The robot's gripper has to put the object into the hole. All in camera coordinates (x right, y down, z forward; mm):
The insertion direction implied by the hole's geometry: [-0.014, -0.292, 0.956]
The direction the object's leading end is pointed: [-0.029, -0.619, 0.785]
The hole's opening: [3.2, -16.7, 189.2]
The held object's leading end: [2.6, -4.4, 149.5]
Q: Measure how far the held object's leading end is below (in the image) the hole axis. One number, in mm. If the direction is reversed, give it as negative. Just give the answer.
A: 0.1
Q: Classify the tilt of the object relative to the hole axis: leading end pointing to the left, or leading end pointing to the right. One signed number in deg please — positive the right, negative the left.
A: -0.9
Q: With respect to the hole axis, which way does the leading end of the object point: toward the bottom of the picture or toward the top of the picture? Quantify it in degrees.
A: Up, 21.3 degrees
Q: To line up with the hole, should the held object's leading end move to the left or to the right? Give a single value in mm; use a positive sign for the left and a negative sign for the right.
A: -1.1
